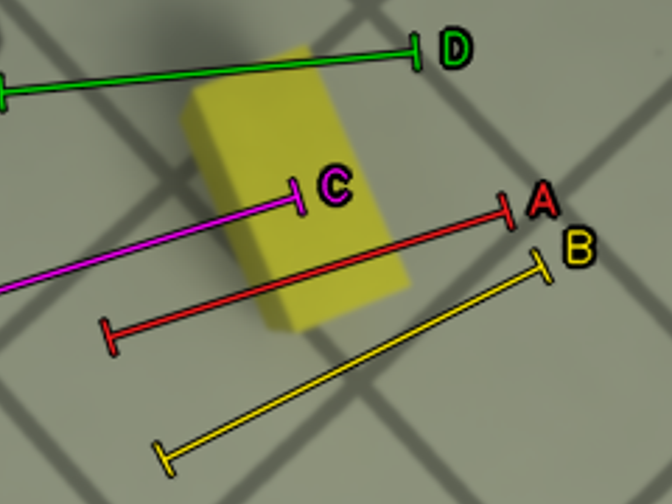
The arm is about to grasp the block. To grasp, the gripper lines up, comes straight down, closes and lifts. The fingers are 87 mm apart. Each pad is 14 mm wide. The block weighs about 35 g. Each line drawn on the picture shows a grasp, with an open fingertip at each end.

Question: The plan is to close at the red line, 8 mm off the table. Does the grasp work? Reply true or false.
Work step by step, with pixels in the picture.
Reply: Open fingertips: [109, 337] and [506, 211]
Way in: clear.
The fingers overlap it by 25 mm from their tips.
Width at the pads: 23 mm
Once gripped, the pads press on it head-on.
Weight: about 35 g
Center of mass: [285, 195], 17 mm horizontally from the middle of where it's gripped
The pads can hold that.
Answer: true
